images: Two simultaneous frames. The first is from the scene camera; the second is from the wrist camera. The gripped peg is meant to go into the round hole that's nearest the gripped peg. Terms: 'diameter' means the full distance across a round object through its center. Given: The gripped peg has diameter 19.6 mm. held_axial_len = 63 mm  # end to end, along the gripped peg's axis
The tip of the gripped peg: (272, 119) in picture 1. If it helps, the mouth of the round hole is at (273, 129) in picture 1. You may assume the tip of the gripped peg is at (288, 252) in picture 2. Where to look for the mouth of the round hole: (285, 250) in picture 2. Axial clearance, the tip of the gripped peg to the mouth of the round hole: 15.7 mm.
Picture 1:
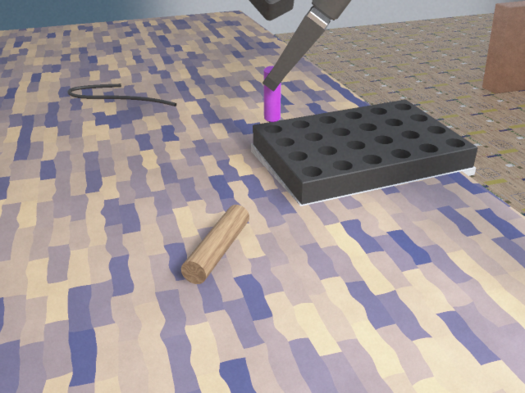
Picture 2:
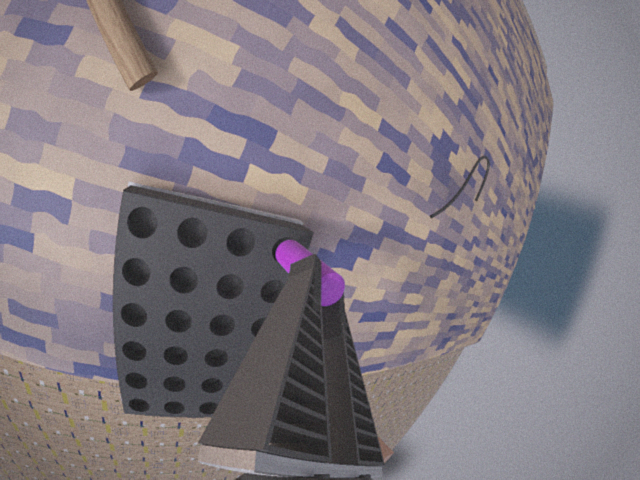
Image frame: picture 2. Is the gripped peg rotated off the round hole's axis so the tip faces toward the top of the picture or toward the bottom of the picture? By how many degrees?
down, 1°
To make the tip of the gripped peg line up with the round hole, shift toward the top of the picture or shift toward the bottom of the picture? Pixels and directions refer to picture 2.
down
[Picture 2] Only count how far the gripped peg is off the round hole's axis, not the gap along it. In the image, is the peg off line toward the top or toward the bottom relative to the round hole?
Toward the top
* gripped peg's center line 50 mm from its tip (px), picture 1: (272, 79)
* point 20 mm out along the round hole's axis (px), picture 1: (273, 113)
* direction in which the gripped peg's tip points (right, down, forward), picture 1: [0.01, 0.83, 0.56]
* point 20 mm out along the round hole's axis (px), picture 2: (295, 259)
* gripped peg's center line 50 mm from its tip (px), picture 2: (319, 281)
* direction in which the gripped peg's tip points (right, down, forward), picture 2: [-0.47, -0.27, 0.84]
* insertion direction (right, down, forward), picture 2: [-0.48, -0.28, 0.83]
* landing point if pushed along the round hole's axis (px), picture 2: (280, 245)
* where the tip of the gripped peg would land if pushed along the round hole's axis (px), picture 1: (272, 131)
